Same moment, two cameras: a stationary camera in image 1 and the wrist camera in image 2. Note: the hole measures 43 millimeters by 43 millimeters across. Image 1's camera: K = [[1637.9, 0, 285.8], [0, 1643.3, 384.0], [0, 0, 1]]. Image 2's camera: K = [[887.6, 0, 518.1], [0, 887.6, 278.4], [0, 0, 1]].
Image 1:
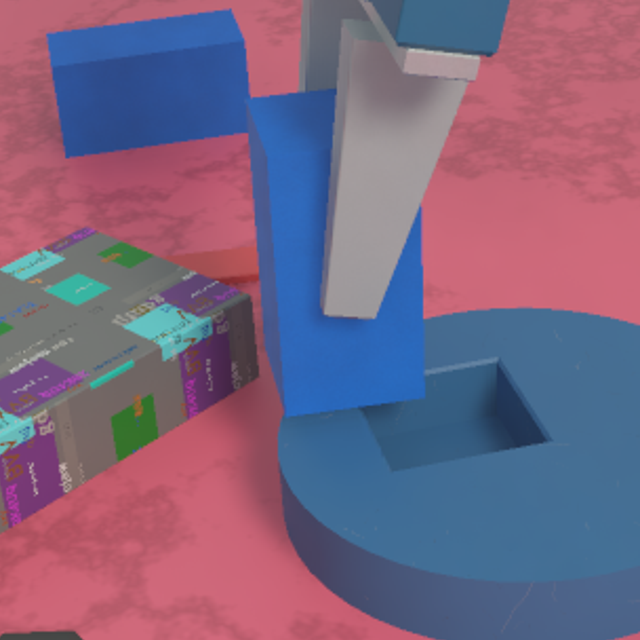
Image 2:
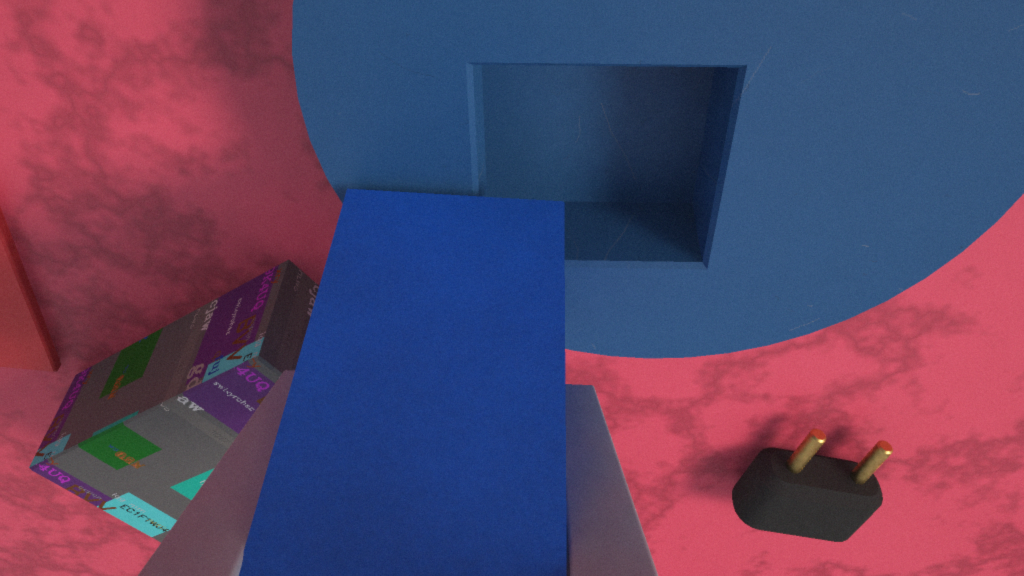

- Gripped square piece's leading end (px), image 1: [342, 371]
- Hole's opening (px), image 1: [446, 411]
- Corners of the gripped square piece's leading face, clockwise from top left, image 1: [264, 346], [394, 328], [425, 397], [285, 417]
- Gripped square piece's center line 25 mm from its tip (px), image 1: [338, 294]
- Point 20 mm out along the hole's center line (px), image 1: [445, 349]
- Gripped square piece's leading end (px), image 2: [455, 274]
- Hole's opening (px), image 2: [598, 175]
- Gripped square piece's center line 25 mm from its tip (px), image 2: [443, 371]
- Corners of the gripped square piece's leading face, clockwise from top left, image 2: [347, 188], [564, 201], [548, 347], [362, 337]
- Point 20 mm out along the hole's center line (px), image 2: [602, 251]
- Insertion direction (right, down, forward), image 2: [0.03, -0.70, 0.72]
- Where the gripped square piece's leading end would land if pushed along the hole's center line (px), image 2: [456, 267]
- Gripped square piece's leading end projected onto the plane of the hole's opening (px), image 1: [342, 377]
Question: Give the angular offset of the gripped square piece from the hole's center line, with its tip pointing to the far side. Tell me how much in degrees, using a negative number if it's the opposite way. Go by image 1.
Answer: 0
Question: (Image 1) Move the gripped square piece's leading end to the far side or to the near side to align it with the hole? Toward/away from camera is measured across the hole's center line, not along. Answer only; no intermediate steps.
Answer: Near side
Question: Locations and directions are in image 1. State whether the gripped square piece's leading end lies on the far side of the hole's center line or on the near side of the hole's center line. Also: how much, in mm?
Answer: Far side, 20.2 mm
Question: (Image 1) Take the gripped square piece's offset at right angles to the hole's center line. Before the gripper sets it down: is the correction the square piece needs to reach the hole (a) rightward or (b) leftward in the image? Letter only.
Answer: a
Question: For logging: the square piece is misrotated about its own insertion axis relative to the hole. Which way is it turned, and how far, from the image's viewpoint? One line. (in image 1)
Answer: clockwise 3 degrees
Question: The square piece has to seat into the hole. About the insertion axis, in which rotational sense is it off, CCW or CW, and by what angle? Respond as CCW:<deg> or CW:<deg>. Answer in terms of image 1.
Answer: CW:3
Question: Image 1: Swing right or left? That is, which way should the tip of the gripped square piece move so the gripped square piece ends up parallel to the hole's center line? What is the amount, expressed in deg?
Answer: Right, 1 degree
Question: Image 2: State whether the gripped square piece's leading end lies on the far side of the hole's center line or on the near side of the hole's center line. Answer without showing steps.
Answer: Far side
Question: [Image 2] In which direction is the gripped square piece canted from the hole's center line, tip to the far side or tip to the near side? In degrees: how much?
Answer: Far side, 1 degree
